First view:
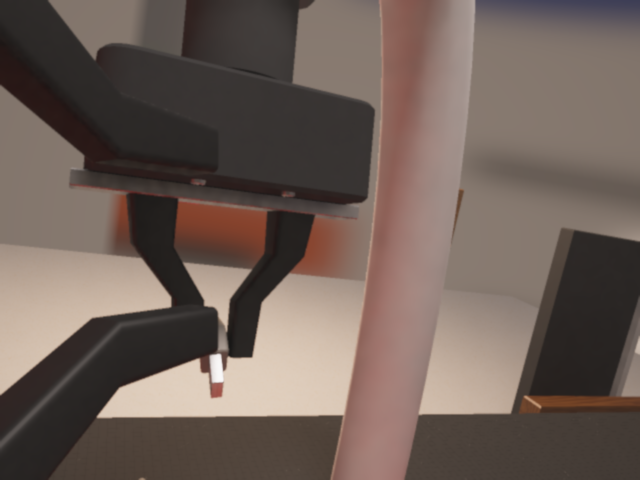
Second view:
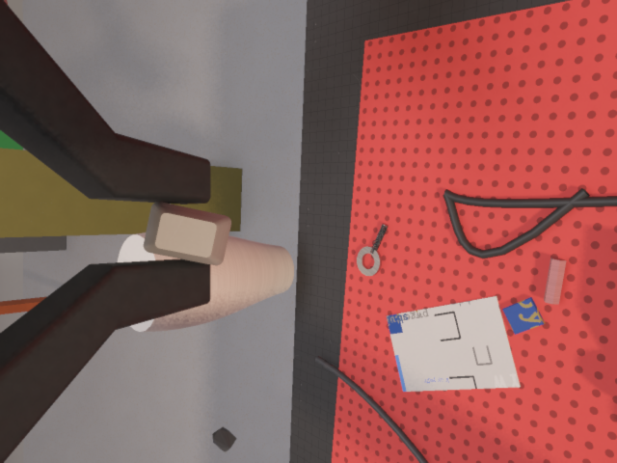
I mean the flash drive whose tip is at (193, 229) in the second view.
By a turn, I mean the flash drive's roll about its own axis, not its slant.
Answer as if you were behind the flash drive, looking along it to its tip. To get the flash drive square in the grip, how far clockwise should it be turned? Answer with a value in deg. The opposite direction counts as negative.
-12
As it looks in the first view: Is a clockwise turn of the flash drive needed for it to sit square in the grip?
Yes
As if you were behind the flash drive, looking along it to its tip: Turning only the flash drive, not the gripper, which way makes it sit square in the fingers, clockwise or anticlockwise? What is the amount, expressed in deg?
12° anticlockwise
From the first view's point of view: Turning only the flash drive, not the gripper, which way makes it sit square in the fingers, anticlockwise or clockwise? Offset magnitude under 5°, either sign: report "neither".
Clockwise
